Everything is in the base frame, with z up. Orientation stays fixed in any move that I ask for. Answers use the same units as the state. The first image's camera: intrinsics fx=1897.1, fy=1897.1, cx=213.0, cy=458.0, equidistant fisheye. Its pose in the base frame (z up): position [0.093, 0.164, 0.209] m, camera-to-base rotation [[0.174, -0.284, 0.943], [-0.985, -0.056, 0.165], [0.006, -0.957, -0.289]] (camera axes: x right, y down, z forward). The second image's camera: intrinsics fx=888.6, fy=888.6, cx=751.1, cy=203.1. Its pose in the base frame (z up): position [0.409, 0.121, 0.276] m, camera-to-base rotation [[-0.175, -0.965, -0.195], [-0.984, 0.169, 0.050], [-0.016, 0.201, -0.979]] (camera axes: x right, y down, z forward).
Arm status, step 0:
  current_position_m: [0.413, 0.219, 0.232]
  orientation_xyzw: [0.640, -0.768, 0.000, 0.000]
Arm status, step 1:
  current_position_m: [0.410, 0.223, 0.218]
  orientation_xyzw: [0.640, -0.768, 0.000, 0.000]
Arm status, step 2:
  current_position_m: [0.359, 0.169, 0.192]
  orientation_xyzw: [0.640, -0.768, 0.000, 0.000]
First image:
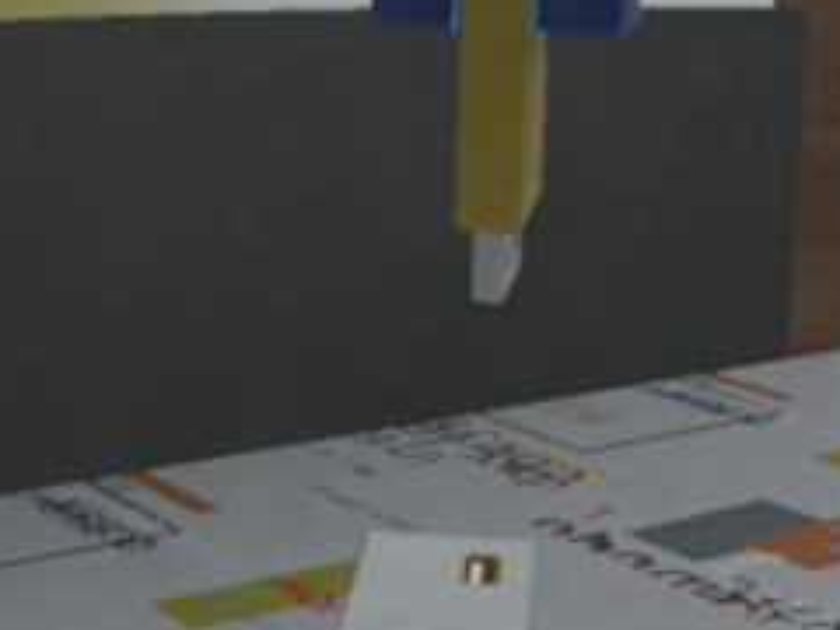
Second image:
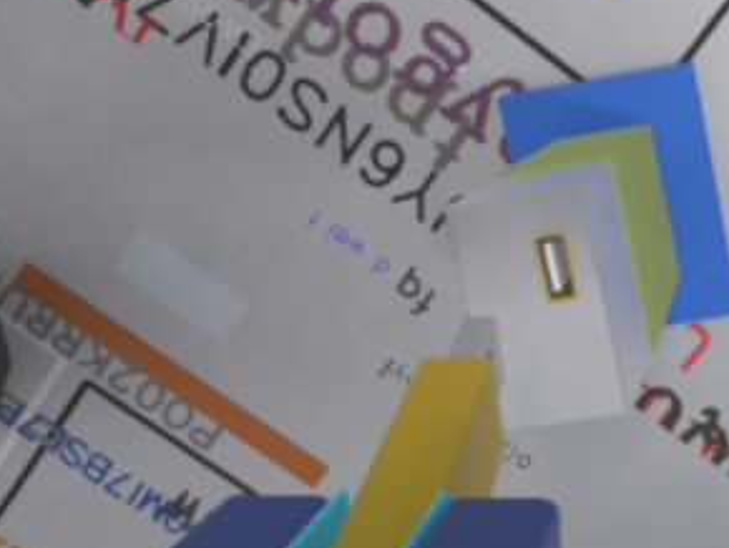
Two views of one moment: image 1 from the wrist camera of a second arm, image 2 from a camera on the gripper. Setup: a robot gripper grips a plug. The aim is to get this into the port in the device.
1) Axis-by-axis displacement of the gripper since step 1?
[-0.051, -0.054, -0.026]
